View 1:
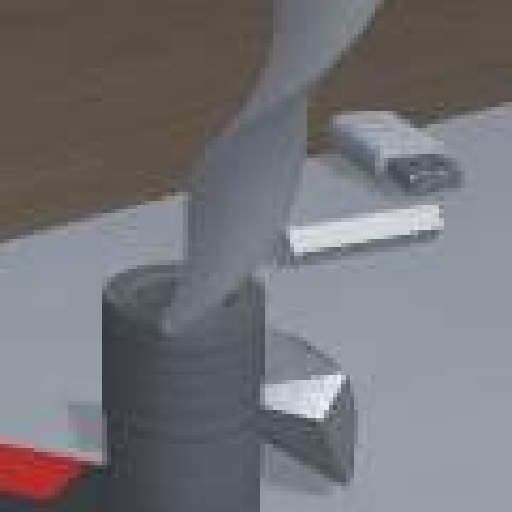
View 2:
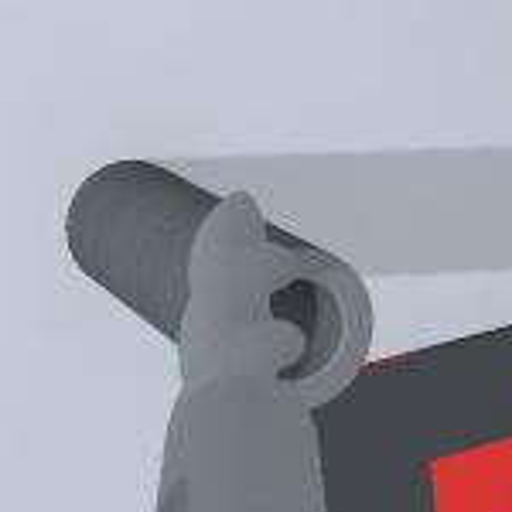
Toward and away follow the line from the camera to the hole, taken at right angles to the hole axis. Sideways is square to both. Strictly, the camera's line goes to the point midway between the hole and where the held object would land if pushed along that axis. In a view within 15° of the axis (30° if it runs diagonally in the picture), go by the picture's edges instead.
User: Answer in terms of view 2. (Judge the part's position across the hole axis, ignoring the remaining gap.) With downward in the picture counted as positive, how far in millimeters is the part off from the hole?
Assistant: -5.5 mm
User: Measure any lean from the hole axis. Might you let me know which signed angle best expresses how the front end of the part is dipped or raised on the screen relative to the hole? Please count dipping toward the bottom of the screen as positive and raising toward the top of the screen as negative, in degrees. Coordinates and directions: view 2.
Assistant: -12°
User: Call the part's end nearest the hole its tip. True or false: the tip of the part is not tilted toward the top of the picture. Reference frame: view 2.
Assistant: False
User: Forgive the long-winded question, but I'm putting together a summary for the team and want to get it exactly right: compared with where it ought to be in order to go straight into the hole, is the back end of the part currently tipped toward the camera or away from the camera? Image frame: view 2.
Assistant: Toward
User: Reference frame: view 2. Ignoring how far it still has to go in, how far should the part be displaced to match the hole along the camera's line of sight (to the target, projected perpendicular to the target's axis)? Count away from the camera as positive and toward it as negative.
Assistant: +12.6 mm
